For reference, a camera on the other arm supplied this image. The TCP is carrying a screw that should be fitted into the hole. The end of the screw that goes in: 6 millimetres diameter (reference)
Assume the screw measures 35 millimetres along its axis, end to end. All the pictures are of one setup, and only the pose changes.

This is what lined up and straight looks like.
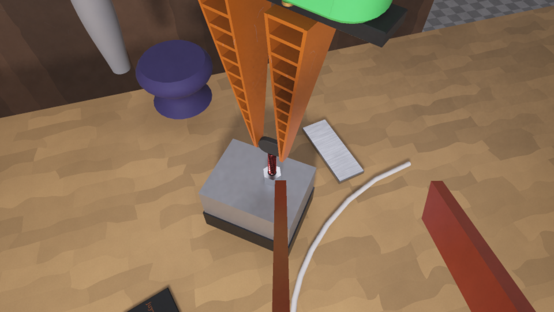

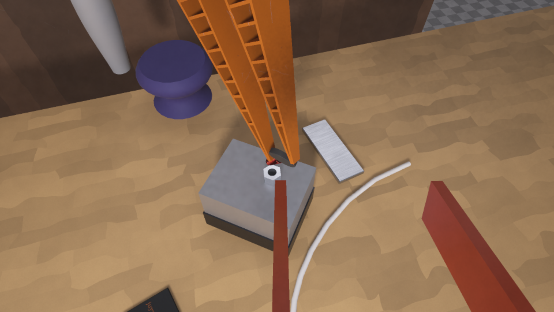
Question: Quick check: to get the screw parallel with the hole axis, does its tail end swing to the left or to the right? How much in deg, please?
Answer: left, 17 degrees
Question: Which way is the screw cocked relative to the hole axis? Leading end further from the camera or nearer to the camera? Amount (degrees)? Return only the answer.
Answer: further, 30 degrees
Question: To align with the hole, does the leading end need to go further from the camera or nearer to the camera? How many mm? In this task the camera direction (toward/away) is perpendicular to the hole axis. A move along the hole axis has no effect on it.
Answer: 0 mm

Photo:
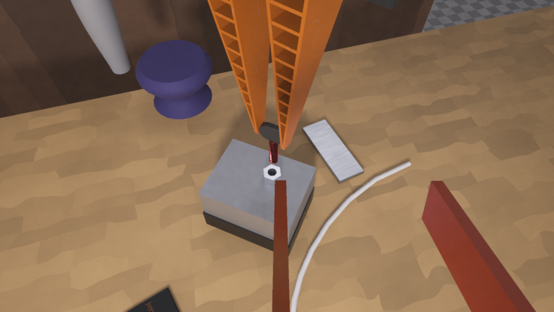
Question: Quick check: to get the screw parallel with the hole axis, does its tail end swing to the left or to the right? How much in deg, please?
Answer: 0 degrees
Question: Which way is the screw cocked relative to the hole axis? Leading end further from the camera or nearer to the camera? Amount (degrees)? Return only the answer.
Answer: 0 degrees
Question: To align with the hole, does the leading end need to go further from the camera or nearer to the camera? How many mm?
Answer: further, 1 mm

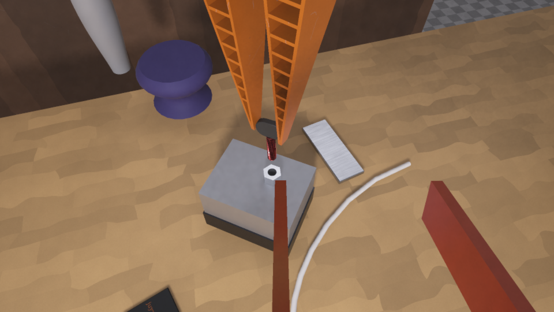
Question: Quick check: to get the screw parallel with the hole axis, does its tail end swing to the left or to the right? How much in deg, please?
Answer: right, 2 degrees
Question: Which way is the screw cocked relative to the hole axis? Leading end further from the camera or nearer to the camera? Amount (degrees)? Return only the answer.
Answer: nearer, 1 degree
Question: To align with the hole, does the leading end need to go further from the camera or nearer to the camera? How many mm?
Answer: 0 mm
